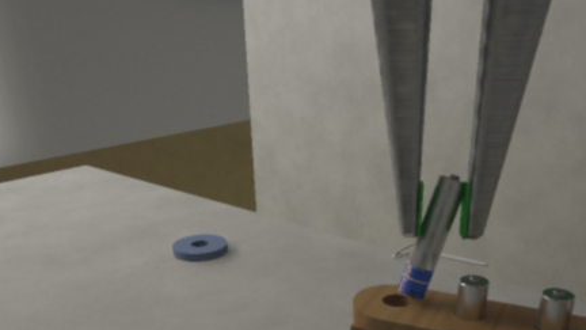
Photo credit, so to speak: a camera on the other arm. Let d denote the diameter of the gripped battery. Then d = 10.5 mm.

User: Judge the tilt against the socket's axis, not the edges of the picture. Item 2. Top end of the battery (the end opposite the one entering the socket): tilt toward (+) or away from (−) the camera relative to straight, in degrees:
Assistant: -12°
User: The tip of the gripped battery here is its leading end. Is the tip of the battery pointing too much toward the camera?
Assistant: Yes
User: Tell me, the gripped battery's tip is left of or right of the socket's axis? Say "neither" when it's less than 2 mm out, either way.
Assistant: Right
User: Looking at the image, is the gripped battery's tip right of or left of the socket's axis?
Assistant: Right
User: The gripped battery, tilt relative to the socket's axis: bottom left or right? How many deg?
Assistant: 16 deg left
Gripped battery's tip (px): x=410, y=293
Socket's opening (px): x=396, y=300
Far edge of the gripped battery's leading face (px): x=409, y=290
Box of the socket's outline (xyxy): [382, 294, 411, 307]
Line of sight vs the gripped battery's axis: 77 deg
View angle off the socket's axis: 64 deg
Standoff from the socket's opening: 3 mm
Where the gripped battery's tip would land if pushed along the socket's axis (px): x=409, y=300
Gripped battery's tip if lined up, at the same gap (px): x=397, y=293
